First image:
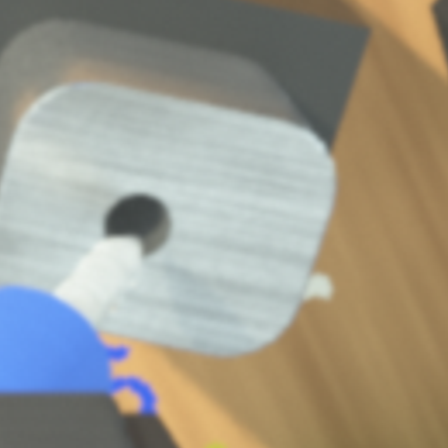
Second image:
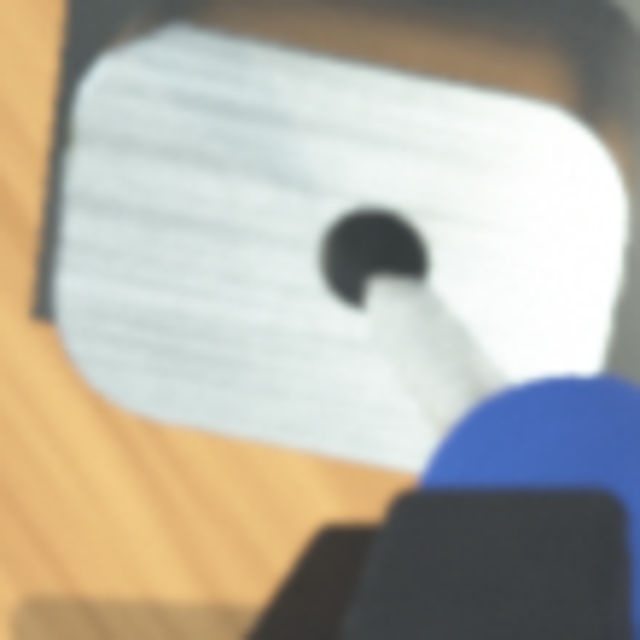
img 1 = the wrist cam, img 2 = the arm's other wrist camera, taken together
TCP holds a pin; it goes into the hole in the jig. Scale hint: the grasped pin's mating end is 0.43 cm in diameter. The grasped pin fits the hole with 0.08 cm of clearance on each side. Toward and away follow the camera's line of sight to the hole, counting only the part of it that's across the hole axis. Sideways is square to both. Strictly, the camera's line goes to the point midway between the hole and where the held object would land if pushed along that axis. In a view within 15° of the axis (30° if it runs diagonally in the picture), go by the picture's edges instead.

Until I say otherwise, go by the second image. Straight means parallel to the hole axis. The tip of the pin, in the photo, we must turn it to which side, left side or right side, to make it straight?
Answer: right

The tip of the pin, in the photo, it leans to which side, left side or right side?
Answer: left

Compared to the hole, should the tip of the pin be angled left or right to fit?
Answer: Right.
